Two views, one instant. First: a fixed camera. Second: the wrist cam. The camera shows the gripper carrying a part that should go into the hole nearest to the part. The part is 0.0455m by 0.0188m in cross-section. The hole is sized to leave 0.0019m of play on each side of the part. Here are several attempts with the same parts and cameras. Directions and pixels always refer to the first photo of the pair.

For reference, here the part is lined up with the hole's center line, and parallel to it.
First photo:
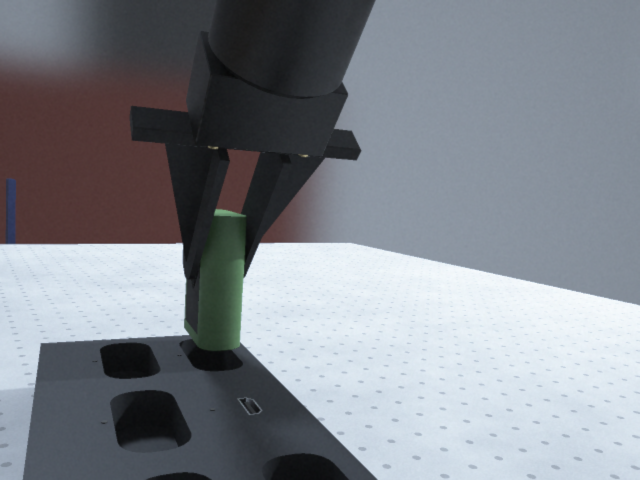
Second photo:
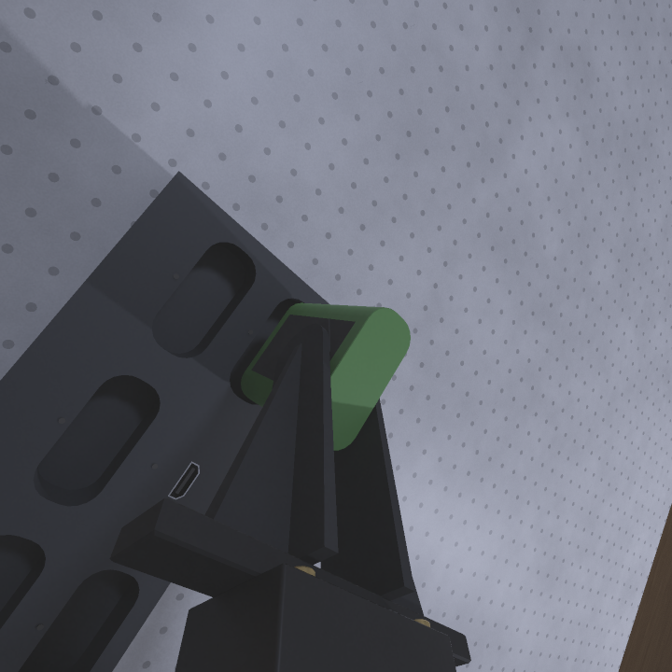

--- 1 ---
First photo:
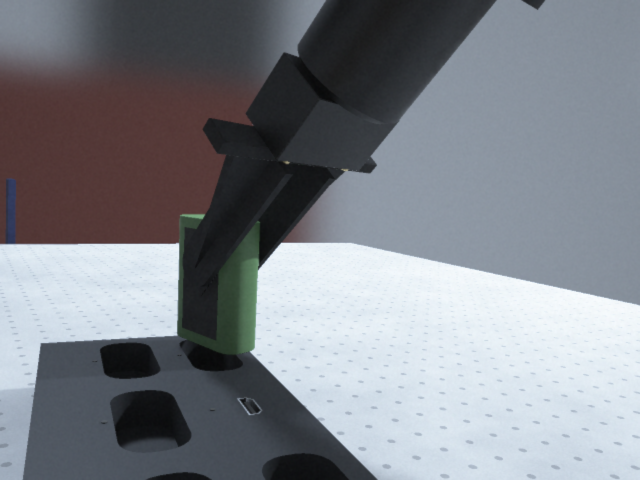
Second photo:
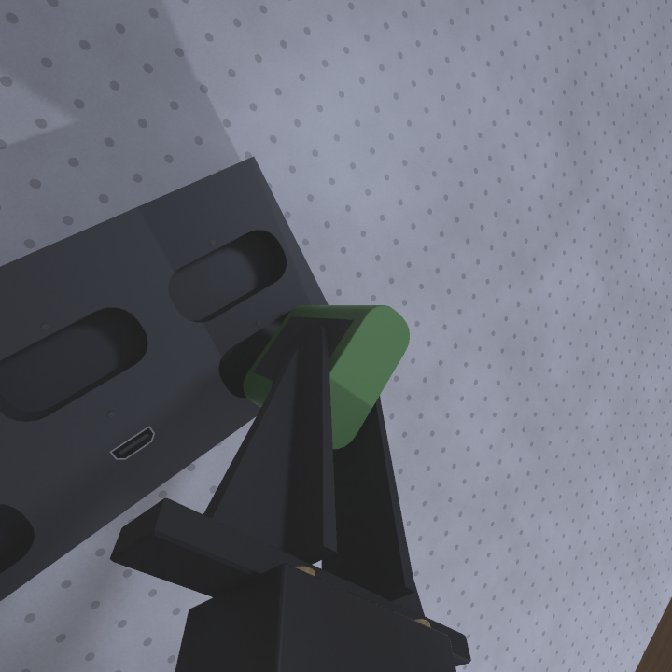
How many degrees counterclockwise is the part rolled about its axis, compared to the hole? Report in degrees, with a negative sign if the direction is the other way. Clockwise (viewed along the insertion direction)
23.0
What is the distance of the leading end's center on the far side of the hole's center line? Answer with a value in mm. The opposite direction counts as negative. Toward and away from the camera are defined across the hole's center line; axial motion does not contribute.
2
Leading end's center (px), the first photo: x=214, y=340

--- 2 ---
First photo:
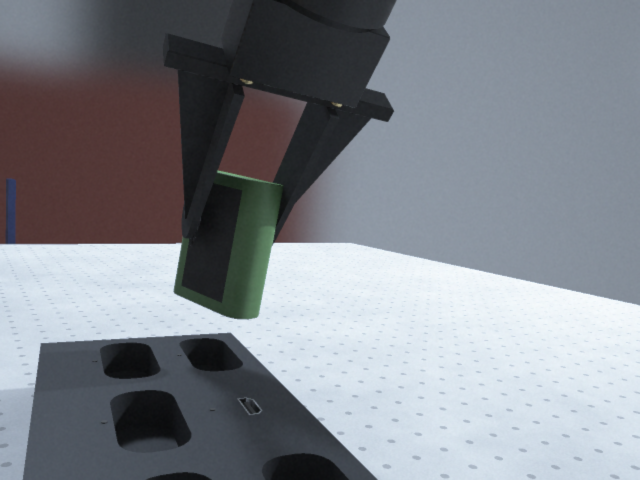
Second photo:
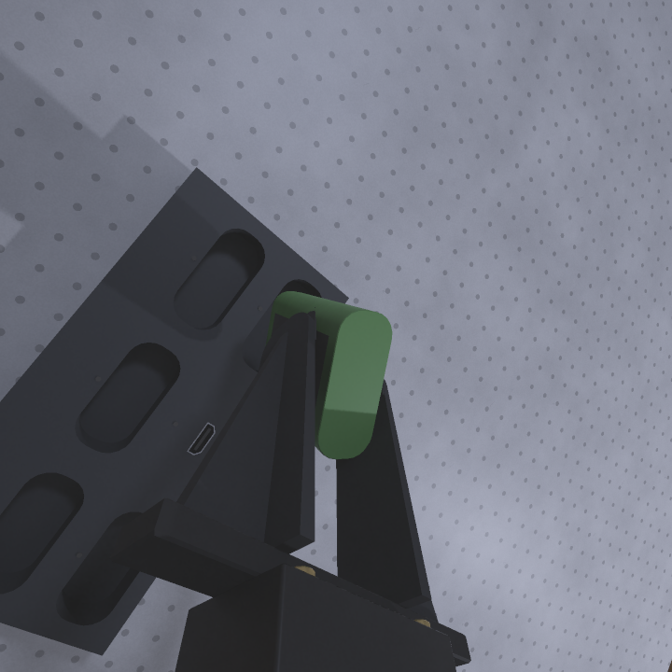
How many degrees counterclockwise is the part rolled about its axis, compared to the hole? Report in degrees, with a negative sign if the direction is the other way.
28.6
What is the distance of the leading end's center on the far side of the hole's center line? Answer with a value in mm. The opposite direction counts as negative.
-9
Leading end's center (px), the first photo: x=214, y=303

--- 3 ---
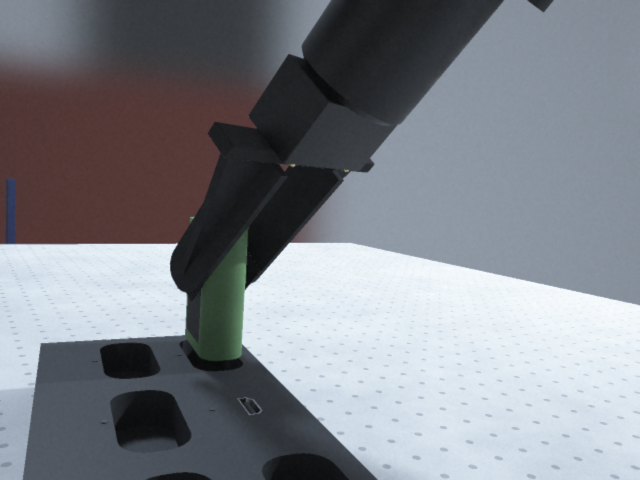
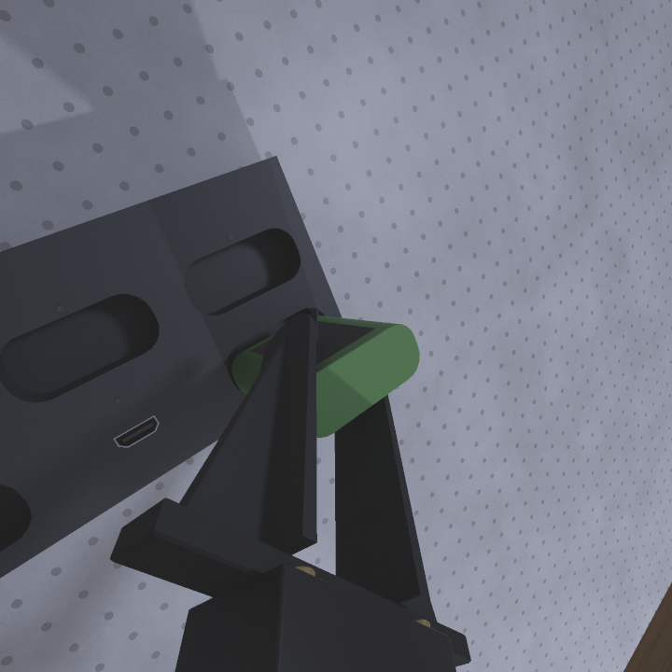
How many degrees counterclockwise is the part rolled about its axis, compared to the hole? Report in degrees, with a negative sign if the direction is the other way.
0.0
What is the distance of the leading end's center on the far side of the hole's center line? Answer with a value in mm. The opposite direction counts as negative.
-2
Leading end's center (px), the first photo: x=211, y=345

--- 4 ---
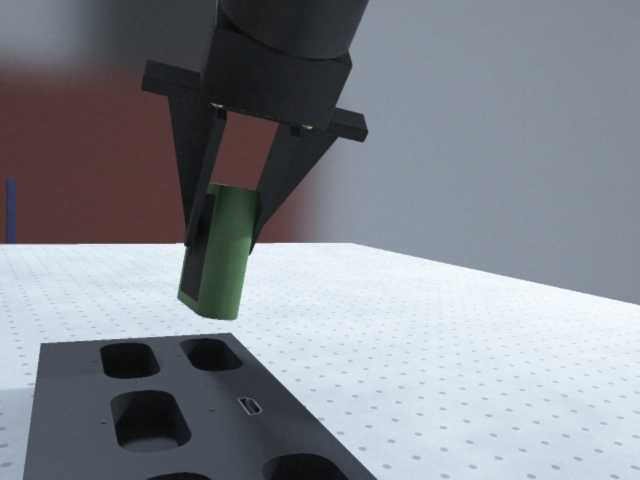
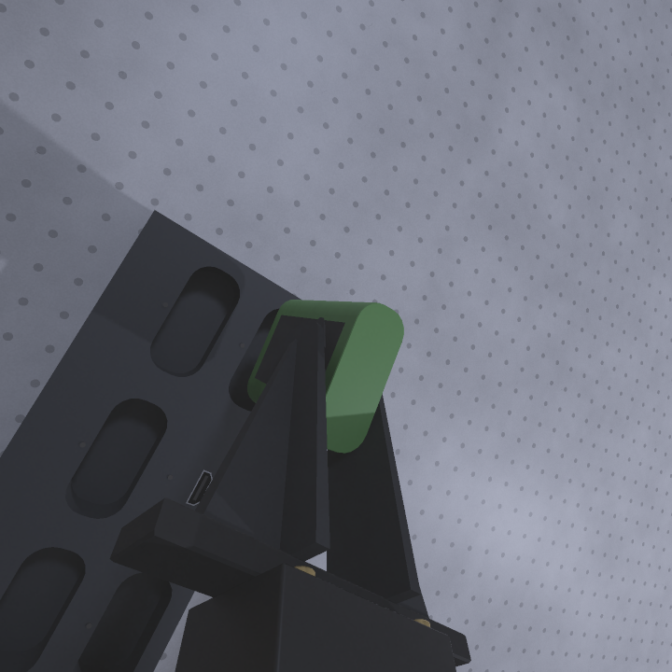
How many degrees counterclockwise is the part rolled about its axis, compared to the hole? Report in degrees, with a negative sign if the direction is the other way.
5.4
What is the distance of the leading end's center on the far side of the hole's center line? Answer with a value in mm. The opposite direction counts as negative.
3
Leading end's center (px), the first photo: x=205, y=307
